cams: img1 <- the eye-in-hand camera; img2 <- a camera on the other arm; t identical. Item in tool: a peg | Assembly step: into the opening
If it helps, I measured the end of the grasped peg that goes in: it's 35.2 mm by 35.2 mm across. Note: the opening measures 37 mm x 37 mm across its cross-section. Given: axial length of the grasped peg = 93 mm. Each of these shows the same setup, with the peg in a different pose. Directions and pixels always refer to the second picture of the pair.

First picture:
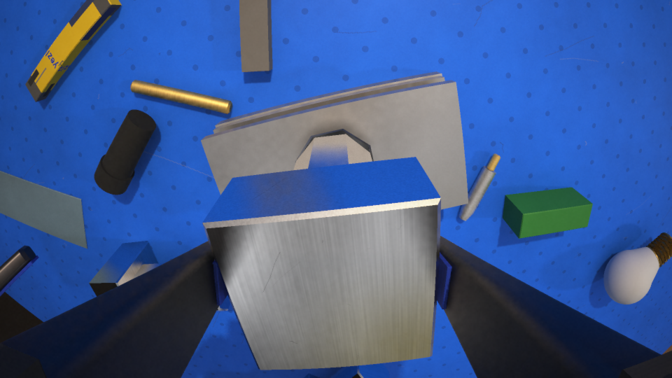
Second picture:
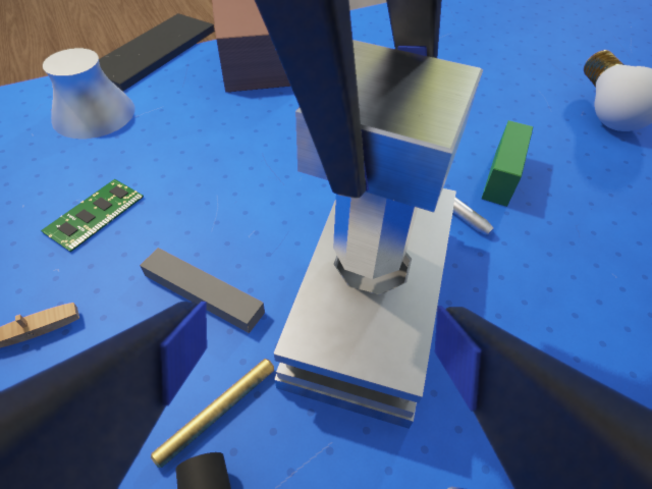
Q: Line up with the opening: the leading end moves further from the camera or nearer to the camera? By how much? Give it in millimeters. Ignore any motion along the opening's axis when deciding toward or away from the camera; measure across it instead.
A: Nearer, 0.3 mm
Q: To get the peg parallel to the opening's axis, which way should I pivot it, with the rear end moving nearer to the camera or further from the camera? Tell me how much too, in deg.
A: 0.0°
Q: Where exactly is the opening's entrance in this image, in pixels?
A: (372, 261)
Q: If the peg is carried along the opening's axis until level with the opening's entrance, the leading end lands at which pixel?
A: (368, 260)
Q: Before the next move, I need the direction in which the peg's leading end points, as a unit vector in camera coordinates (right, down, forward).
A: [-0.02, 0.63, 0.78]

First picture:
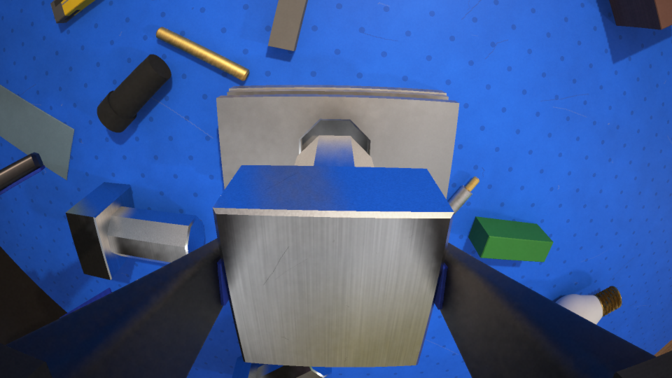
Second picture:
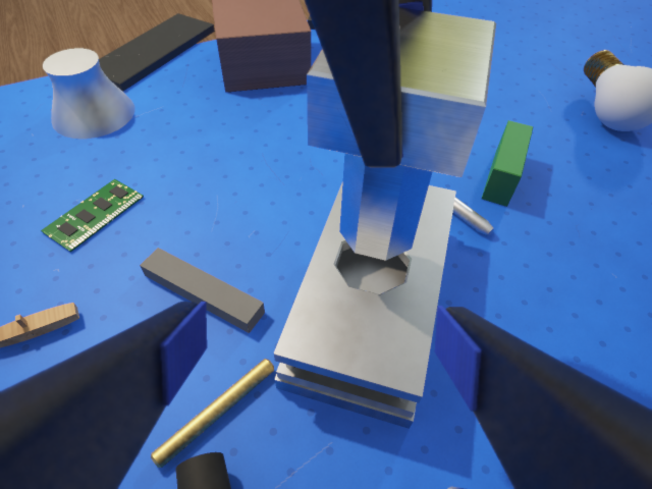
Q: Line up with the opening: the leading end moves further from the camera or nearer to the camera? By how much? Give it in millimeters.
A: 0.0 mm
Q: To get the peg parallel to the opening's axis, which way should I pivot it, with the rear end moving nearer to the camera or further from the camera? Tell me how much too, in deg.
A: 0.0°
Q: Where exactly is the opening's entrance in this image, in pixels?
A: (372, 261)
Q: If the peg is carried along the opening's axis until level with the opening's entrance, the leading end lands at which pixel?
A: (372, 261)
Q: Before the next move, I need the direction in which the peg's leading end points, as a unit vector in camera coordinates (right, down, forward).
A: [-0.02, 0.63, 0.78]

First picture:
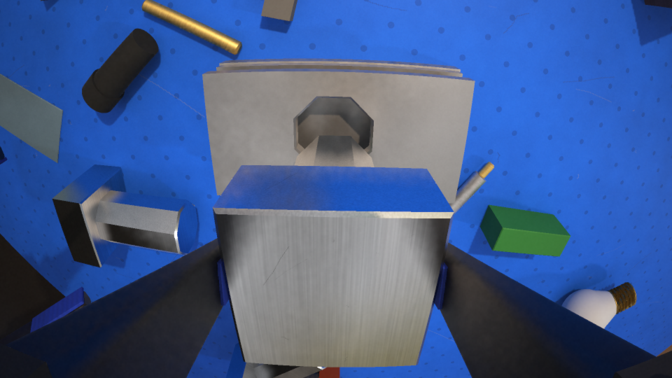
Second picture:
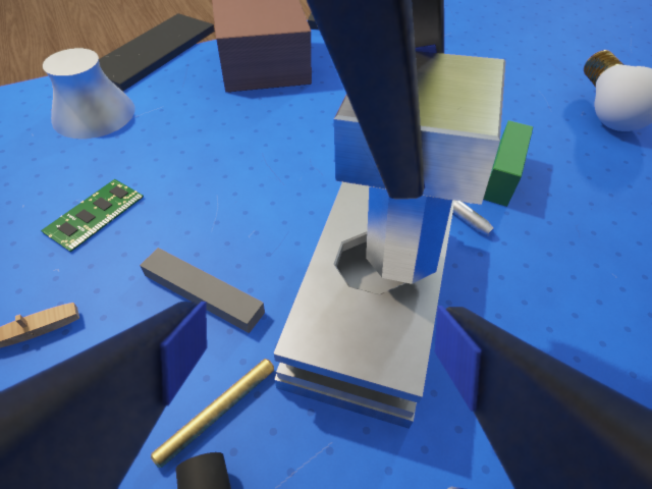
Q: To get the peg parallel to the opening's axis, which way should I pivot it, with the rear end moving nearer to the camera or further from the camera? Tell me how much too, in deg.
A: Nearer, 2.0°
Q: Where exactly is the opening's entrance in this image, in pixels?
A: (372, 261)
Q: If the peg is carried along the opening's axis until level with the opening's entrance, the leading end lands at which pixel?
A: (400, 266)
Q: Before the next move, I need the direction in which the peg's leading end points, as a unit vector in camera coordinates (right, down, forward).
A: [0.04, 0.67, 0.74]

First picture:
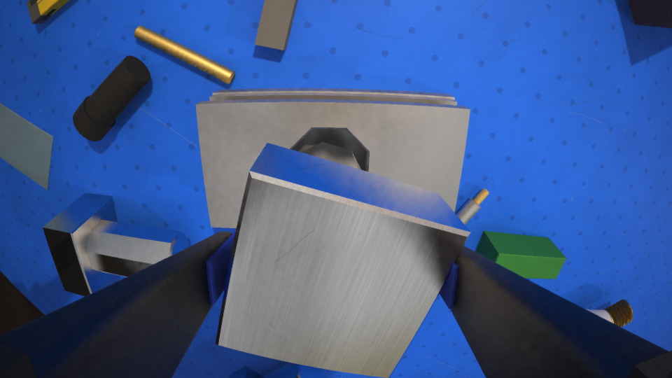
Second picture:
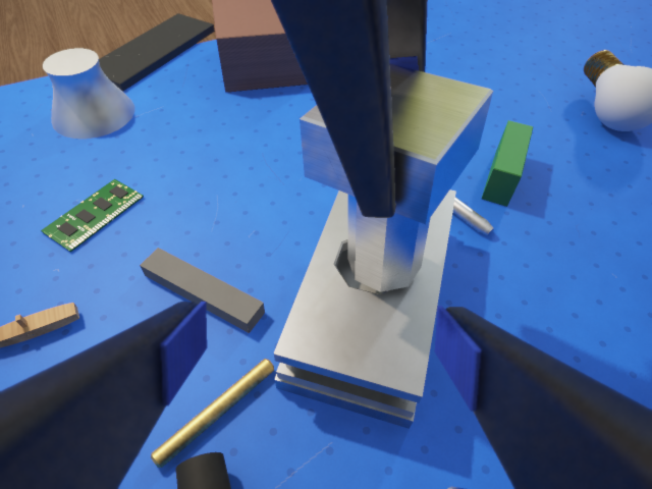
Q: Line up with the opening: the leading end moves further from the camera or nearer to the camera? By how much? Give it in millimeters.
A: Further, 1.8 mm
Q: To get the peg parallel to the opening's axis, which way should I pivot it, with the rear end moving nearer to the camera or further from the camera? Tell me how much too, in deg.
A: Nearer, 2.9°
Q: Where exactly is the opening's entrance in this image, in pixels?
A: (372, 261)
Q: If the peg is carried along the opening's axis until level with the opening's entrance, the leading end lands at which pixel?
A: (383, 266)
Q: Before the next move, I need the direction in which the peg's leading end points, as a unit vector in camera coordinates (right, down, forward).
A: [0.03, 0.68, 0.73]

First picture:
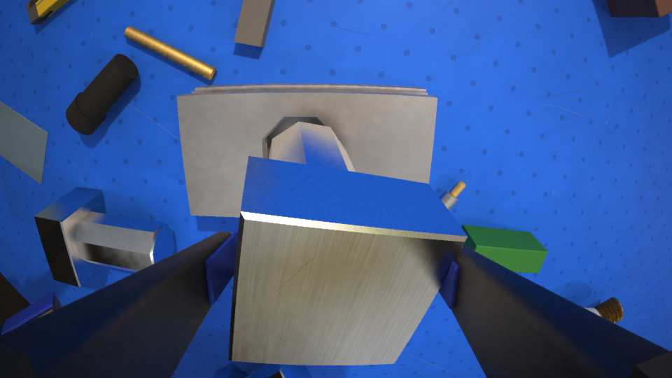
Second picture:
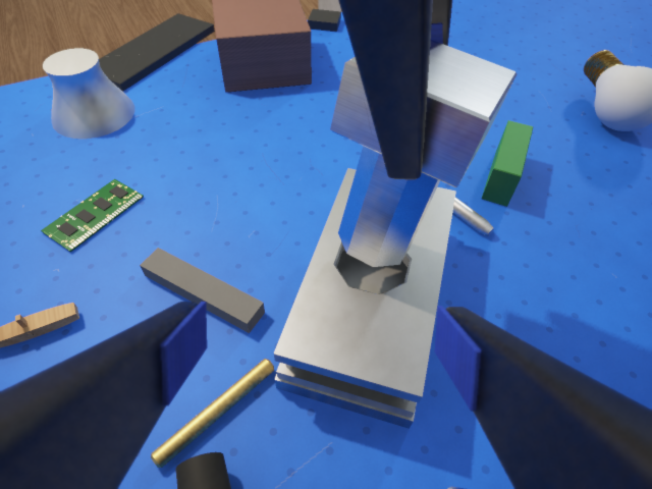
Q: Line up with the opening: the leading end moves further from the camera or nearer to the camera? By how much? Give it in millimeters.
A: Nearer, 4.0 mm
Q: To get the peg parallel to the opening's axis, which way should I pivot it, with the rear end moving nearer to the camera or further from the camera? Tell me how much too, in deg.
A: Nearer, 8.5°
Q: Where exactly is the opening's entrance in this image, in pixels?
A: (372, 261)
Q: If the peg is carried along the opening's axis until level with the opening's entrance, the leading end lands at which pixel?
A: (371, 255)
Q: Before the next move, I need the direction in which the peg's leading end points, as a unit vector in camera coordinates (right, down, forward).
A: [-0.19, 0.70, 0.68]
